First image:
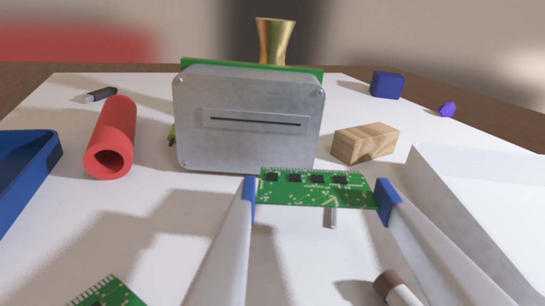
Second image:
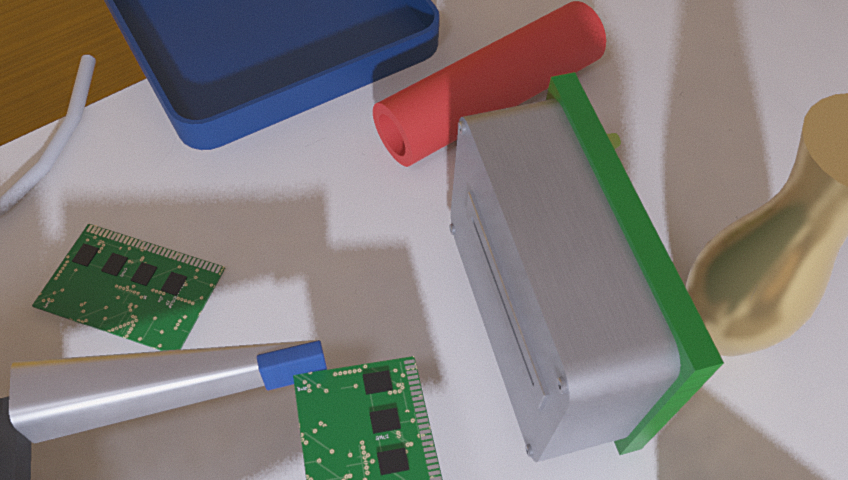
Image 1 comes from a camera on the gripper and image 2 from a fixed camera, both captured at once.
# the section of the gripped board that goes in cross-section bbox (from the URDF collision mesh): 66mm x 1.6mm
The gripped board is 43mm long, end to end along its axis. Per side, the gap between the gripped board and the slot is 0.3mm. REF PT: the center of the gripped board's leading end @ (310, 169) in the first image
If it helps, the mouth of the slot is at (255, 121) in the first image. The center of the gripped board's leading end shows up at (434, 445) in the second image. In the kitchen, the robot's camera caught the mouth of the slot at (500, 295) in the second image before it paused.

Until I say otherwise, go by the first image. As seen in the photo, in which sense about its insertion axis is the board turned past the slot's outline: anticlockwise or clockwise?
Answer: anticlockwise
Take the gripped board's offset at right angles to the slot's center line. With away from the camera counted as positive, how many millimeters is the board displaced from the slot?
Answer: 24 mm
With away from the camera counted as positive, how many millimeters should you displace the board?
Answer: -24 mm
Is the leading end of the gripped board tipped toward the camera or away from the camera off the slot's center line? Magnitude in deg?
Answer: away, 5.1°
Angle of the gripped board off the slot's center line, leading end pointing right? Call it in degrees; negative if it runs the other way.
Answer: 2.6
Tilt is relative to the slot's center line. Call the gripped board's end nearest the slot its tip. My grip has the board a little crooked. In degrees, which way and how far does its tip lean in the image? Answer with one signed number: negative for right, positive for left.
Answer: -2.6°
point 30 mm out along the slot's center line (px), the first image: (253, 139)
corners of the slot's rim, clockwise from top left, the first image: (211, 116), (300, 123), (299, 126), (211, 119)
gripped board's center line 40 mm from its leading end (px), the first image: (316, 203)
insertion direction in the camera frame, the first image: [0.00, -0.47, 0.88]
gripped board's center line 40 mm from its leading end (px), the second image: (313, 468)
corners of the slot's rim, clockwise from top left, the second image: (472, 216), (533, 382), (532, 385), (472, 220)
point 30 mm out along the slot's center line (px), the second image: (416, 316)
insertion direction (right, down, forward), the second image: [0.96, -0.22, 0.15]
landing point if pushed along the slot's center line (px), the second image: (531, 419)
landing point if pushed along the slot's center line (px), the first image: (305, 146)
